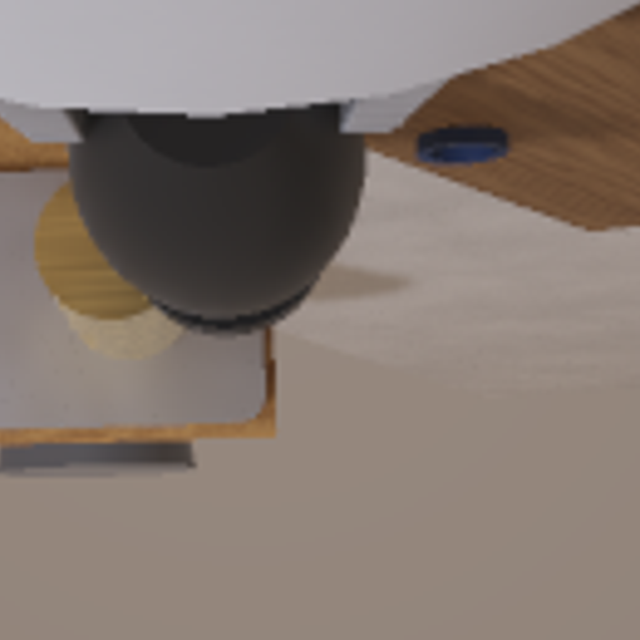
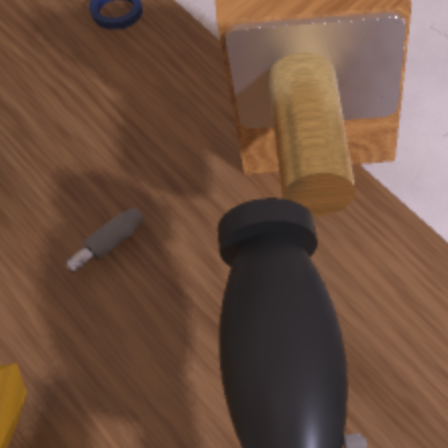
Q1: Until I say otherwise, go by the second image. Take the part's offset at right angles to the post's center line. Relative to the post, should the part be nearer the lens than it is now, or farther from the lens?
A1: Farther

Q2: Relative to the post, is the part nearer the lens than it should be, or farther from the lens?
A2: Nearer

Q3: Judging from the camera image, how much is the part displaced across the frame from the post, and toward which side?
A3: 18.0 mm toward the left
